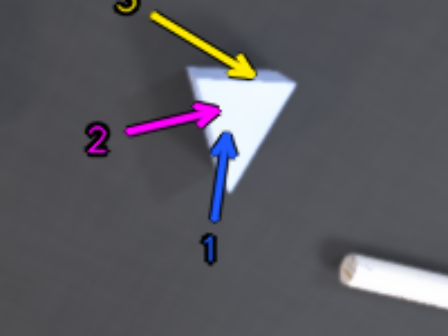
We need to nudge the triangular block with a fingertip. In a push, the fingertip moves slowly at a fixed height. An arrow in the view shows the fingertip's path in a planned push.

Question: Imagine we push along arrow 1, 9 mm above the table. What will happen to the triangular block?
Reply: It slides along with almost no turn.
